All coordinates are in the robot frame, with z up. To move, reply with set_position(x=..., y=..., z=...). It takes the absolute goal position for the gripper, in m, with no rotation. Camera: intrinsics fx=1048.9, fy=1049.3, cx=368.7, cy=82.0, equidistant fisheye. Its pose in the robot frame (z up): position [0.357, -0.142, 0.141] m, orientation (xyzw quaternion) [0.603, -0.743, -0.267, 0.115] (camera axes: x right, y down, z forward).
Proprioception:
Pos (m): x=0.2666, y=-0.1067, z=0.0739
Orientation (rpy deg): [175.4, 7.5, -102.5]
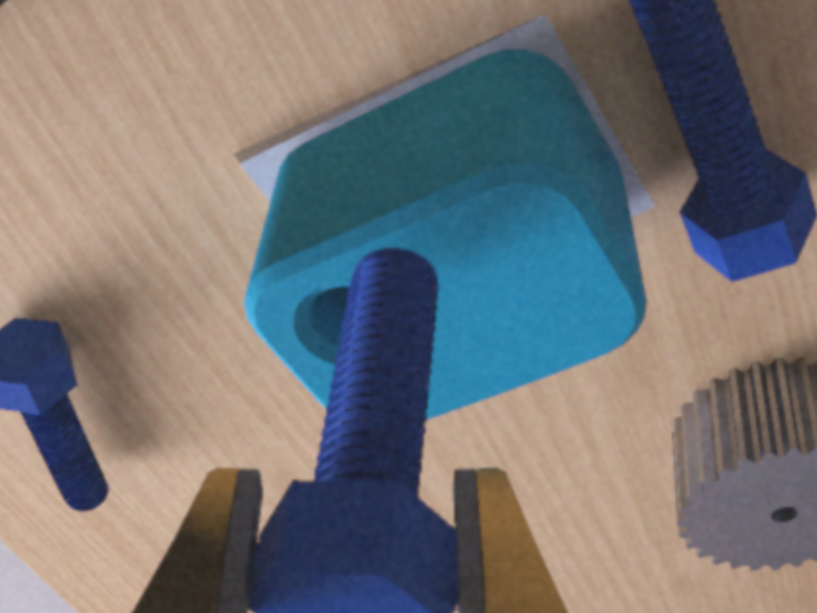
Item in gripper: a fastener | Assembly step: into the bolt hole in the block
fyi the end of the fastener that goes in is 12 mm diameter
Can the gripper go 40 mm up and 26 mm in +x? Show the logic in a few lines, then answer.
Now at x=0.2666, y=-0.1067, z=0.0739
Move by x=0.0260, y=0.0000, z=0.0400
x: 0.2666 + 0.0260 = 0.2926
y: -0.1067 + 0.0000 = -0.1067
z: 0.0739 + 0.0400 = 0.1139
=> set_position(x=0.2926, y=-0.1067, z=0.1139)
